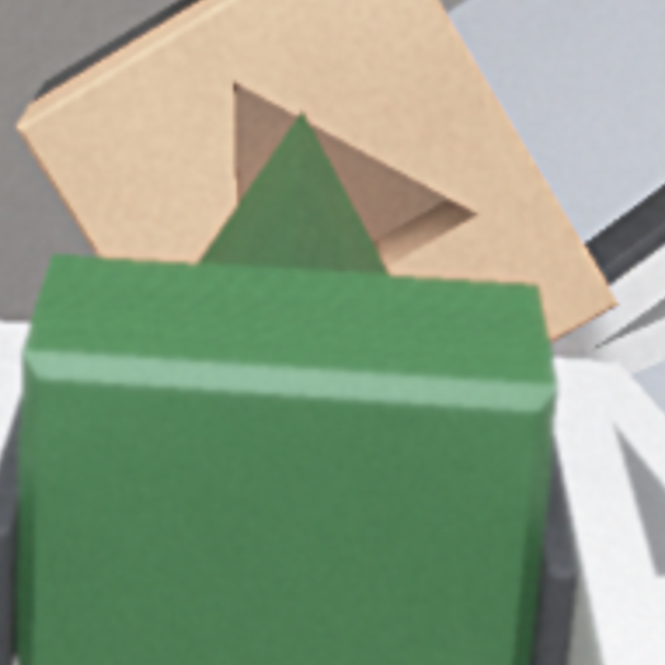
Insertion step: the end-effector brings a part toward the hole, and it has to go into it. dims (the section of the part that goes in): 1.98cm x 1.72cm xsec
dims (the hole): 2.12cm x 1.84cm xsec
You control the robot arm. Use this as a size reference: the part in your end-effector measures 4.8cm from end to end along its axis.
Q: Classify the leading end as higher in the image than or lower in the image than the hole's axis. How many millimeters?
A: lower, 0.7 mm
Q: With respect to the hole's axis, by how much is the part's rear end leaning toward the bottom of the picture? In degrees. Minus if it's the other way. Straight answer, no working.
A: 9
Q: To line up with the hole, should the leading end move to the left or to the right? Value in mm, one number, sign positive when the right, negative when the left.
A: 1.9
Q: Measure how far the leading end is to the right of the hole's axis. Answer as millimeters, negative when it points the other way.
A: -1.9
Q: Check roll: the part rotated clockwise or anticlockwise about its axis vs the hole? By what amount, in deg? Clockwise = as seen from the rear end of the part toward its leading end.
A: clockwise, 34 deg
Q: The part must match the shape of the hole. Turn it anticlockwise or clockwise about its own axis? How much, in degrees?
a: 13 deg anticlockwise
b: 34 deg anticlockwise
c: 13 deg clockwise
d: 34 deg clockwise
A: b
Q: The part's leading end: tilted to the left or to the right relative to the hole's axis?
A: right
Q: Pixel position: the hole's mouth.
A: [317, 217]
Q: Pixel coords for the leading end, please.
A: [293, 262]
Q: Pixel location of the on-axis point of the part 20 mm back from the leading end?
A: [286, 381]
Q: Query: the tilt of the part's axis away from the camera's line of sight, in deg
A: 22 deg
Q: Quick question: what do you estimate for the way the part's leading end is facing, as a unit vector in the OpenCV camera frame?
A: [0.11, -0.35, 0.93]
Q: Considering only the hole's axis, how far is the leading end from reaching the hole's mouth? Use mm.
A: Unclear when looking along the axis: about 9 to 27 mm. A look from the side would settle it.
